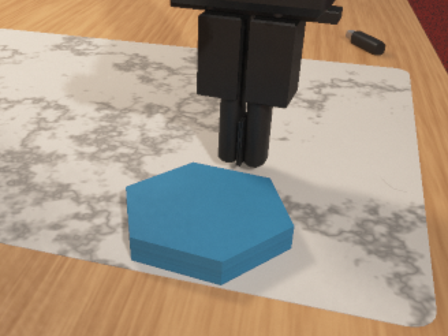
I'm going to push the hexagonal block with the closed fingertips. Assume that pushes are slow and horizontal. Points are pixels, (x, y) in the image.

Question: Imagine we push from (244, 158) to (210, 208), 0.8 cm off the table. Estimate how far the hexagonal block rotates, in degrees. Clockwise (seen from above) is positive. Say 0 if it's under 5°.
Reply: 0
